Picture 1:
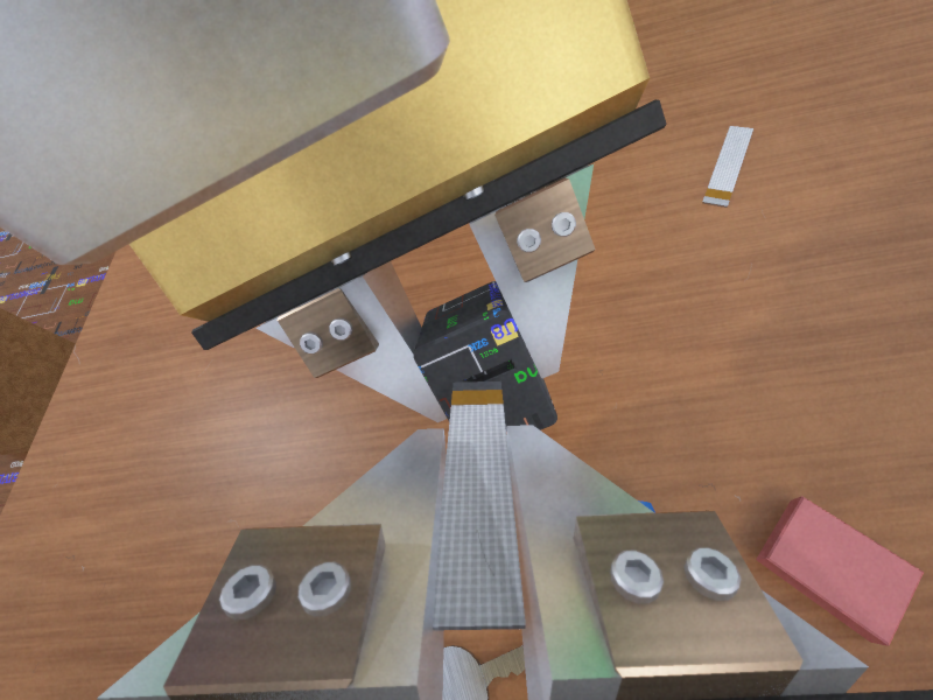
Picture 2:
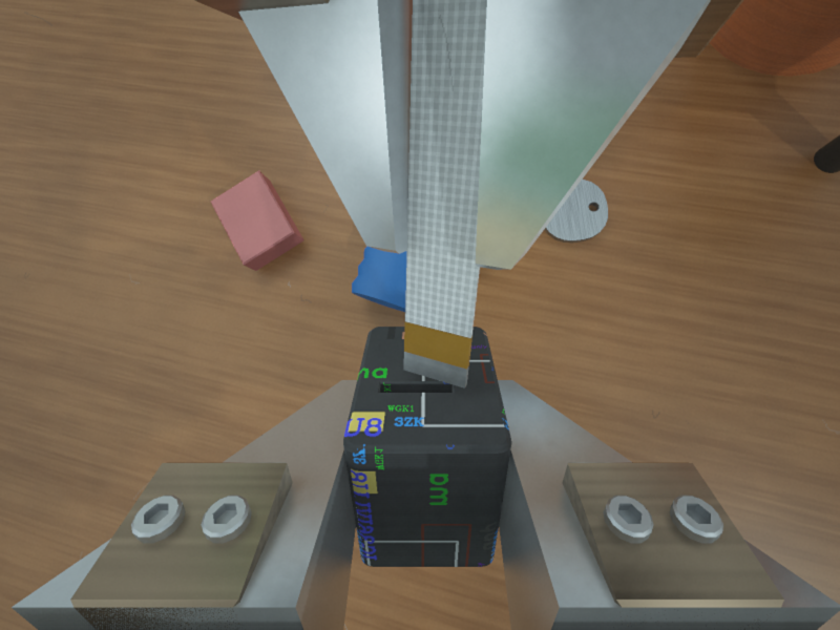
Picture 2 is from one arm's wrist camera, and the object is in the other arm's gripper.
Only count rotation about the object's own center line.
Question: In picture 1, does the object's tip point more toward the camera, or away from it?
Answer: Away

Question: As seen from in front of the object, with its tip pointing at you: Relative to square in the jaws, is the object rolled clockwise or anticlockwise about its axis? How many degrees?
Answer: 0°
